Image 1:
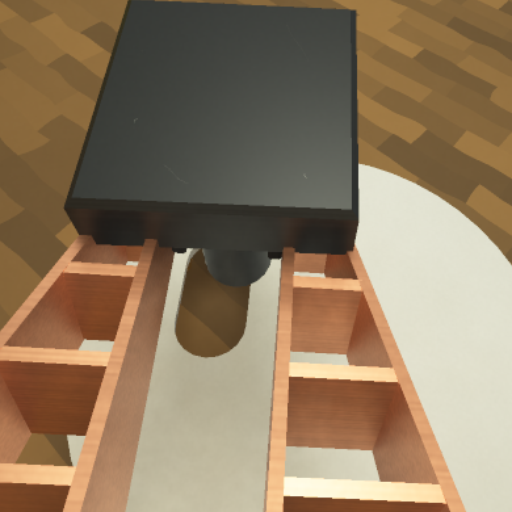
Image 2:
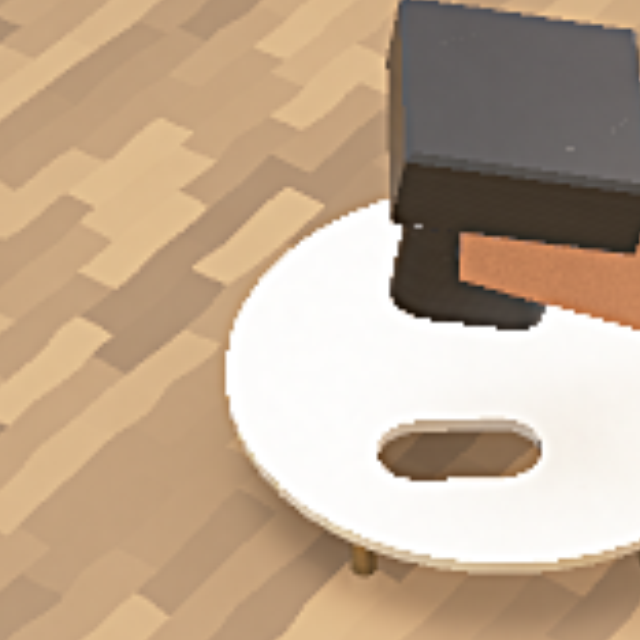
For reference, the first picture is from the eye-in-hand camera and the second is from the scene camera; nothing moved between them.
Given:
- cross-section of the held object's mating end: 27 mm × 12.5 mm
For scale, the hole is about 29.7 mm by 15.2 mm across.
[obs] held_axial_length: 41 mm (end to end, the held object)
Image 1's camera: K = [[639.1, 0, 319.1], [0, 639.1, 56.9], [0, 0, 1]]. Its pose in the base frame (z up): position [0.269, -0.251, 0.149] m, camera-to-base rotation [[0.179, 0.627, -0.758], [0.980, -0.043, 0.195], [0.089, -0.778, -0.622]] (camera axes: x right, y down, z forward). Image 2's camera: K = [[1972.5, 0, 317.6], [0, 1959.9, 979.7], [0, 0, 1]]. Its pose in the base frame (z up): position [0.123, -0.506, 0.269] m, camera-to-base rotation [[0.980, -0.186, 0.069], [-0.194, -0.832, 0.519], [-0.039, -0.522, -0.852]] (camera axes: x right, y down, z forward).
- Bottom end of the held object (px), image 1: (243, 217)
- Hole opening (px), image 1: (215, 291)
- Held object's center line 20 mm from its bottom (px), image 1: (237, 165)
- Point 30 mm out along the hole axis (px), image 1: (213, 206)
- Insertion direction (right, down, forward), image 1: [-0.09, 0.78, 0.62]
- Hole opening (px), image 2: (459, 449)
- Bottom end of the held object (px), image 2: (466, 299)
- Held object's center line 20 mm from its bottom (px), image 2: (494, 202)
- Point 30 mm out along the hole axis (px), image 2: (463, 313)
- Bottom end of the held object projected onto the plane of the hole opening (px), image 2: (462, 426)
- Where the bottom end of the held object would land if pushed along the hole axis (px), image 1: (241, 296)
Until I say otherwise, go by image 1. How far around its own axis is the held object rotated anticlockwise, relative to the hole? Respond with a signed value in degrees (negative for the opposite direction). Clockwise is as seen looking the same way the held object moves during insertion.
0
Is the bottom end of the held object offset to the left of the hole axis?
No
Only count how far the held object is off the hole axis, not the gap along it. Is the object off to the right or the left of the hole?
It's off to the right.
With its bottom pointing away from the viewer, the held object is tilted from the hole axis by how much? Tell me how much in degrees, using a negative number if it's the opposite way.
11
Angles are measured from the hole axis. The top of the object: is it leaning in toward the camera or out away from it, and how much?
In toward the camera, 11 degrees
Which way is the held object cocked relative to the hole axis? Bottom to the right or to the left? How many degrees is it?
Right, 4°
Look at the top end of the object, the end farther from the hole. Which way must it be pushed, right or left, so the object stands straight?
Right
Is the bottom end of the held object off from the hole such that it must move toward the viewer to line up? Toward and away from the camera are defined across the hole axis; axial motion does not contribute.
No
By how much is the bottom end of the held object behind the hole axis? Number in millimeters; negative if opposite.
-1.6
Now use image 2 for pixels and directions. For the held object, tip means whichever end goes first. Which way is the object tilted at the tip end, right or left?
Left
